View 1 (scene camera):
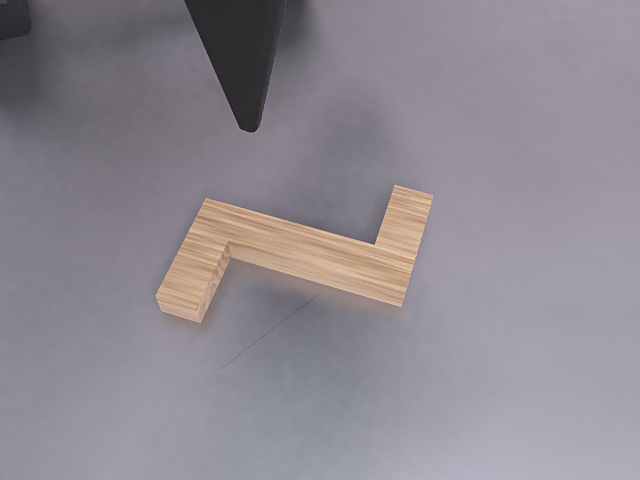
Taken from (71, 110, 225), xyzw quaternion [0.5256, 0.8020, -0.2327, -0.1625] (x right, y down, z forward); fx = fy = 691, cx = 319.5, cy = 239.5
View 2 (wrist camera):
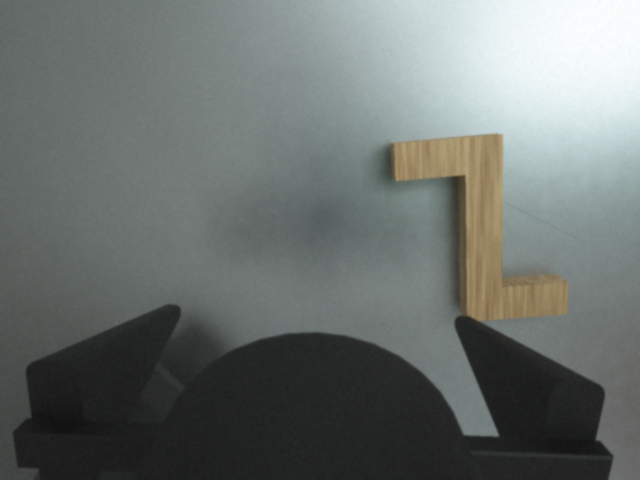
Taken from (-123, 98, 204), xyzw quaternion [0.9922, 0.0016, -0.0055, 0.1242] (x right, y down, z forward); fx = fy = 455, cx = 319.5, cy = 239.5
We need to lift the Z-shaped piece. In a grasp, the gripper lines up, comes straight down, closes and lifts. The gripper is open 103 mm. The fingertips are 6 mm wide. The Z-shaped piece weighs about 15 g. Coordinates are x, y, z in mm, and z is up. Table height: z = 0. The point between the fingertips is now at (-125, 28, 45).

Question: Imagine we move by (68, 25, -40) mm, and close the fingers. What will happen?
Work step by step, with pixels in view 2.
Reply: Open fingertips: (356, 224) and (586, 233)
Their height above the table: 5 mm
Way in: clear.
The fingers overlap it by 7 mm from their tips.
Width at the pads: 15 mm
Once gripped, the pads press on it about 5° from head-on.
Weight: about 15 g
Center of mass: (479, 229), 1 mm horizontally from the middle of where it's gripped
The pads can hold that.
Answer: It's held firmly, and lifts cleanly.
